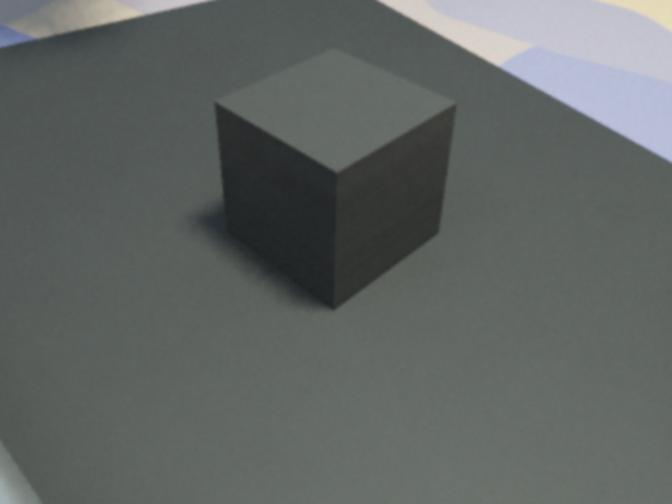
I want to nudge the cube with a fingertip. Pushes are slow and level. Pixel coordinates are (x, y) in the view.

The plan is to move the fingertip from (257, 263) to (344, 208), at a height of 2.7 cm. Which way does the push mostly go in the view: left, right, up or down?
right

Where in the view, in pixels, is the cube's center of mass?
(333, 171)

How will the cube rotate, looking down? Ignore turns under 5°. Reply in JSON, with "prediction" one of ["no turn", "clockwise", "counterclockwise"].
{"prediction": "counterclockwise"}
